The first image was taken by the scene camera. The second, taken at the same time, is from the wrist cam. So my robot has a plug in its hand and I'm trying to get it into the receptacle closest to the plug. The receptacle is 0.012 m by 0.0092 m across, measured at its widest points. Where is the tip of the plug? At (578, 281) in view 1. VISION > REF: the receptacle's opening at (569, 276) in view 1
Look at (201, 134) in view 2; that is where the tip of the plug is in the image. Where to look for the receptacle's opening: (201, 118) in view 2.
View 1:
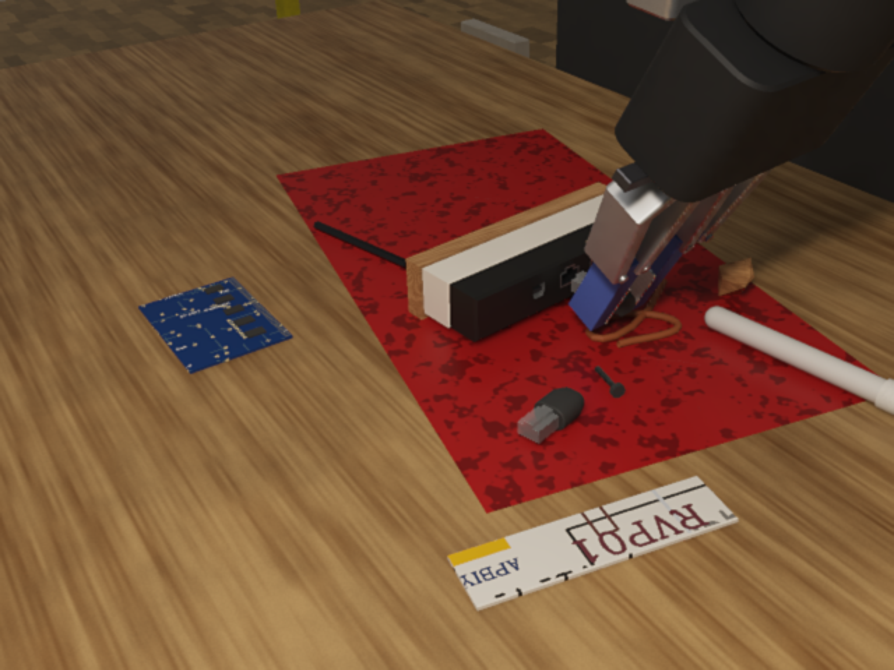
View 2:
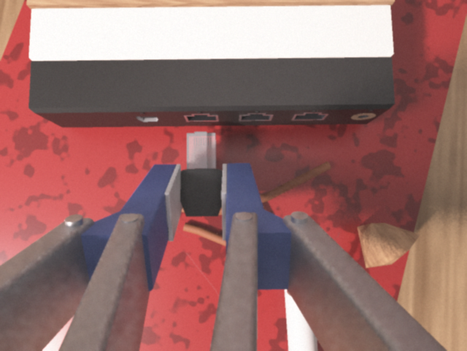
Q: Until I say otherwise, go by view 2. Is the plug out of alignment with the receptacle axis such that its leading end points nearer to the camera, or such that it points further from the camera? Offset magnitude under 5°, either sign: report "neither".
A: neither
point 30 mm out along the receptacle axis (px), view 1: (611, 298)
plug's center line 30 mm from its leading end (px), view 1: (621, 303)
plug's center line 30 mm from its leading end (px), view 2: (202, 207)
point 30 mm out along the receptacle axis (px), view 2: (201, 190)
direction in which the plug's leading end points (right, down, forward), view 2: [-0.01, -0.99, 0.11]
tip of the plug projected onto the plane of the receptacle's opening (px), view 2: (201, 118)
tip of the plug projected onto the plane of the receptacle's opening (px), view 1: (569, 276)
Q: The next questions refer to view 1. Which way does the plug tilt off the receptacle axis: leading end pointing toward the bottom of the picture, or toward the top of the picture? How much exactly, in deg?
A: 0°
